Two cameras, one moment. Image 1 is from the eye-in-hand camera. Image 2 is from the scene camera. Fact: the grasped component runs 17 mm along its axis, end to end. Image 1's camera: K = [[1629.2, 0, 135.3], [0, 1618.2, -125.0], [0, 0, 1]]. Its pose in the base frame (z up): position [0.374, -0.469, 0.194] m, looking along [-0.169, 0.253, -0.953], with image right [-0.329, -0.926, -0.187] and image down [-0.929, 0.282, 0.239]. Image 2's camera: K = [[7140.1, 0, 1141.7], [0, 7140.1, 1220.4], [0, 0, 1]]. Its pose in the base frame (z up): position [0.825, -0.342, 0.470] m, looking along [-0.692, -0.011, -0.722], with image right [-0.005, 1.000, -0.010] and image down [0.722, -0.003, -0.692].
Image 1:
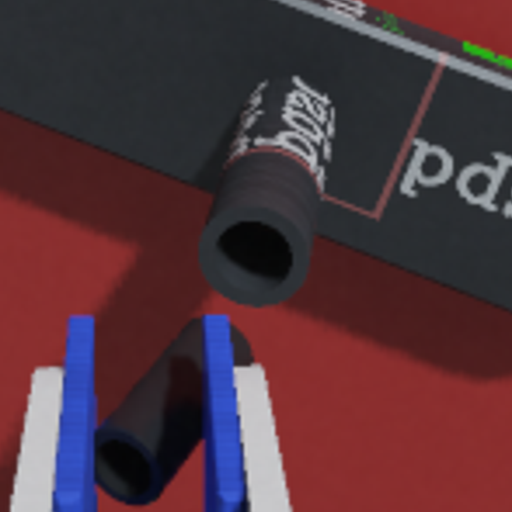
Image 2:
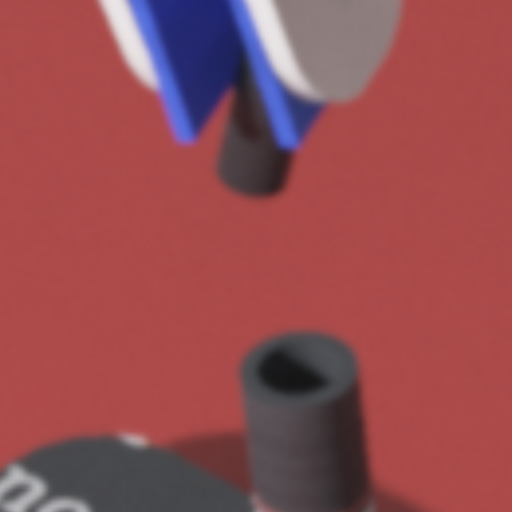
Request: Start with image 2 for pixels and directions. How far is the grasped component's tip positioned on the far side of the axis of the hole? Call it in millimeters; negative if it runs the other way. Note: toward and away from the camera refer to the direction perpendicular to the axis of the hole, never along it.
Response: -3.9
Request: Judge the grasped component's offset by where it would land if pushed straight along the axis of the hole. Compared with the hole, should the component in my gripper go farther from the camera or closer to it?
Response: It should go farther from the camera.
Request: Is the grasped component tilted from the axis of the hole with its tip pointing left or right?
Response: left
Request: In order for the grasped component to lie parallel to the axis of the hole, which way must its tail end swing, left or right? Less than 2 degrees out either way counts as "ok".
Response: left
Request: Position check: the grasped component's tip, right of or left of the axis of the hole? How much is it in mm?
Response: left, 2.1 mm
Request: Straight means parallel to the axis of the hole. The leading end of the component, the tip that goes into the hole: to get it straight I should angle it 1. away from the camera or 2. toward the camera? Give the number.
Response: 2
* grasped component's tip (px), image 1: (216,351)
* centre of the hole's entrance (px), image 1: (253,256)
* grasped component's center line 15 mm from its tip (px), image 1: (136,451)
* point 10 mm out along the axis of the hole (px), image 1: (240,305)
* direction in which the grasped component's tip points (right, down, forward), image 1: [0.45, -0.26, 0.85]
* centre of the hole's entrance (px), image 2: (298,368)
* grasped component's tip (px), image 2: (251,172)
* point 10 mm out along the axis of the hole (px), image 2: (288,284)
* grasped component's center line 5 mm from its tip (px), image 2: (261,131)
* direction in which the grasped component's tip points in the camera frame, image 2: [-0.27, 0.63, 0.73]
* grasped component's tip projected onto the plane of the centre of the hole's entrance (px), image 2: (279,397)
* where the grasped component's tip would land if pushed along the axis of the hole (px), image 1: (253,216)
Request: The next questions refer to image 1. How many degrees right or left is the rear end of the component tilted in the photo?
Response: 15° left.
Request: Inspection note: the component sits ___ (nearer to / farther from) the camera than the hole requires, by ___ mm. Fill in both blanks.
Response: Nearer to, 4.3 mm
